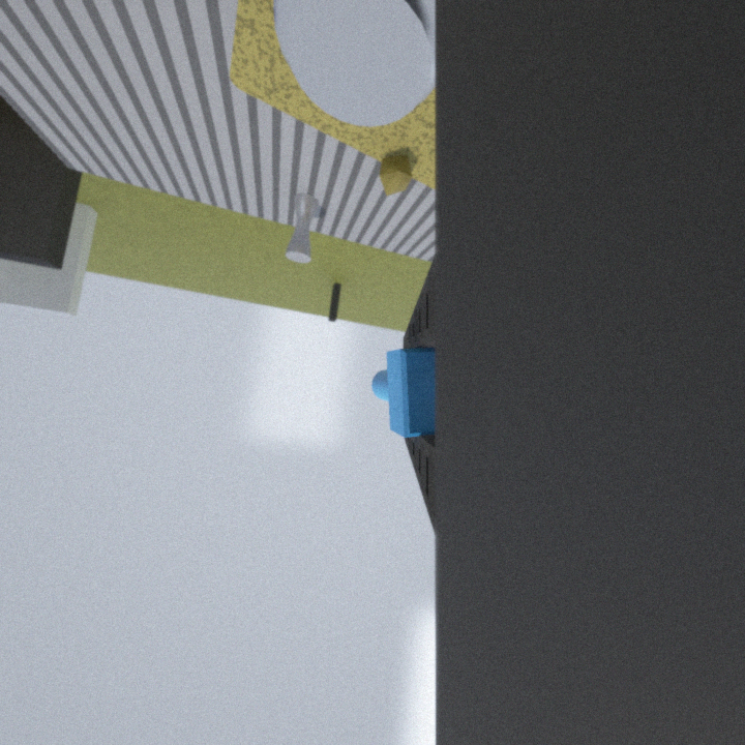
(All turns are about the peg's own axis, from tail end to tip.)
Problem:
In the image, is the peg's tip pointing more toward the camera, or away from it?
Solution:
Away
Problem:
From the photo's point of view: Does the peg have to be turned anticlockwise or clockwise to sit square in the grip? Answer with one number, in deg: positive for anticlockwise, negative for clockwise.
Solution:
-3
